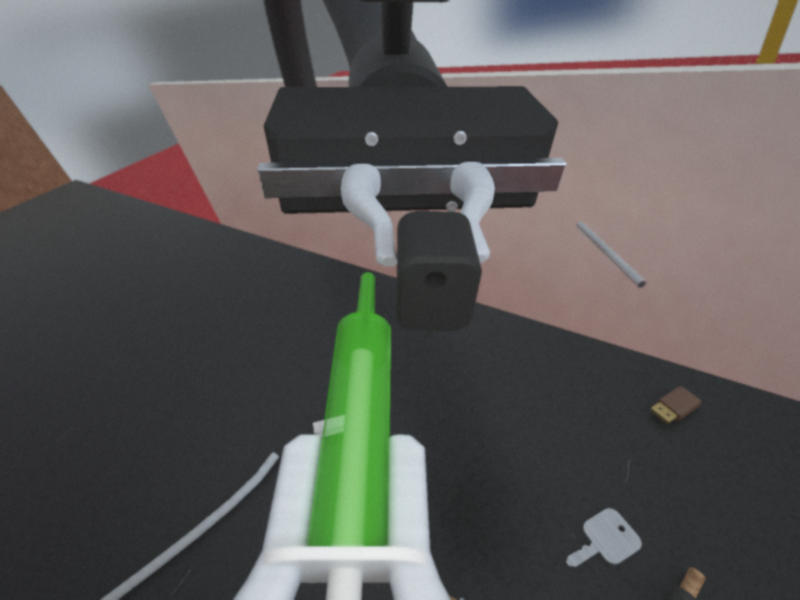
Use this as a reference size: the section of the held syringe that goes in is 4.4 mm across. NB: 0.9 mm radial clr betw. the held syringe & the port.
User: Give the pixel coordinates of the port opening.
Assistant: (435, 280)

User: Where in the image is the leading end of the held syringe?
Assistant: (368, 277)

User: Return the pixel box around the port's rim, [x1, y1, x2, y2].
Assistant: [424, 271, 446, 288]

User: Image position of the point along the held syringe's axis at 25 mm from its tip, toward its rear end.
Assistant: (362, 352)

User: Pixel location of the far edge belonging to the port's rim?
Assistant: (435, 288)

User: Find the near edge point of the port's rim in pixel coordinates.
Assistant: (435, 271)

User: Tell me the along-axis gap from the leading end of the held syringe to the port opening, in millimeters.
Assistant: 0 mm

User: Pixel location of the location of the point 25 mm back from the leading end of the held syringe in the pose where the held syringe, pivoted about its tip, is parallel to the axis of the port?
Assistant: (363, 351)

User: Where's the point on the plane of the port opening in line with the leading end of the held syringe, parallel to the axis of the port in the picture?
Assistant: (368, 277)

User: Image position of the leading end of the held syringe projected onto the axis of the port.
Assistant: (435, 280)

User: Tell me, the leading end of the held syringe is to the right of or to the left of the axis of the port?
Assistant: left

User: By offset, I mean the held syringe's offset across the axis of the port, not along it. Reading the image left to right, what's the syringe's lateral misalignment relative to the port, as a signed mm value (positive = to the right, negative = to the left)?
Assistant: -18 mm

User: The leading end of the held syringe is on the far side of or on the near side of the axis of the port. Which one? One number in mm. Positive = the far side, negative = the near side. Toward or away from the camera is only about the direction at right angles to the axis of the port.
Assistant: -2

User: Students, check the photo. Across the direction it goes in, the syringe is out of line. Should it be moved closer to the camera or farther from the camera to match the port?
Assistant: Farther
